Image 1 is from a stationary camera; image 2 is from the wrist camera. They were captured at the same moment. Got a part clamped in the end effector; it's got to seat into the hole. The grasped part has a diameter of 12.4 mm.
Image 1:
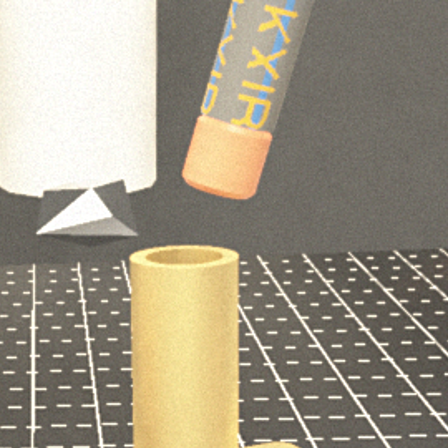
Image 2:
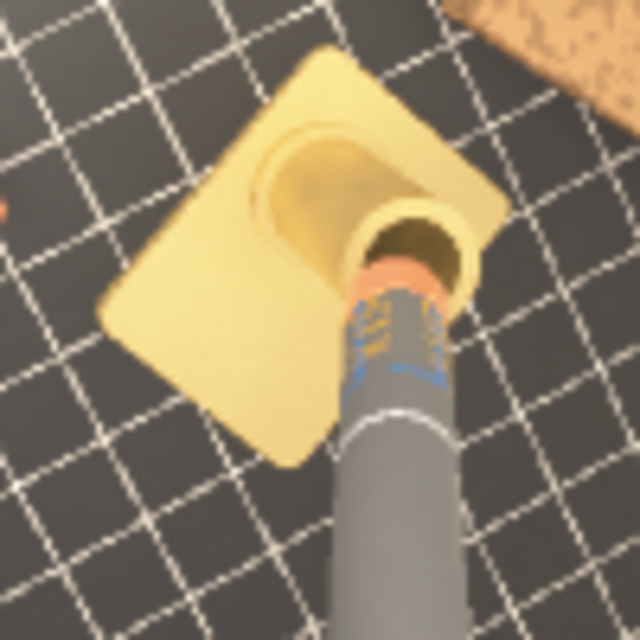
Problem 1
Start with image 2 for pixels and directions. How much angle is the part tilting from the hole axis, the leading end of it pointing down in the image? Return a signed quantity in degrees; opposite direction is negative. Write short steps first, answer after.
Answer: Leading end at [396, 303]
50 mm back along its center line: [397, 477]
If it were straight, that would be at [530, 426]
The difference has a component of 45.8 px down in the image
At about 9.54 px/mm, that's 45.8 / 9.54 = 4.8 mm
Its back end leans asin(4.8 / 50) = 6° that way, so its leading end points up in the image
Answer: -6

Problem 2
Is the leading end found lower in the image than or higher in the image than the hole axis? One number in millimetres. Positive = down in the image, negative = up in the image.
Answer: 1.4

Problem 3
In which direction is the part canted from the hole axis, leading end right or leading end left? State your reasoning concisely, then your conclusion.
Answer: Leading end at [396, 303]
50 mm back along its center line: [397, 477]
If it were straight, that would be at [530, 426]
The difference has a component of 127.4 px left
At about 9.54 px/mm, that's 127.4 / 9.54 = 13.4 mm
Its back end leans asin(13.4 / 50) = 16° that way, so its leading end points right
Answer: right
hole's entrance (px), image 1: [184, 256]
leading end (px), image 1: [216, 189]
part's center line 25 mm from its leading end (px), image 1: [261, 40]
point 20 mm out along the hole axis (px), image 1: [183, 138]
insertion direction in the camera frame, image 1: [0.05, 0.96, 0.29]
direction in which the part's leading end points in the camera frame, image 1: [-0.23, 0.92, 0.32]
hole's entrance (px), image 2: [411, 267]
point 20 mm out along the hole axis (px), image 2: [458, 306]
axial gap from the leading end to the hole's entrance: 11.4 mm
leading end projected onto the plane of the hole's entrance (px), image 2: [371, 281]
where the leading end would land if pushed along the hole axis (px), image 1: [216, 256]
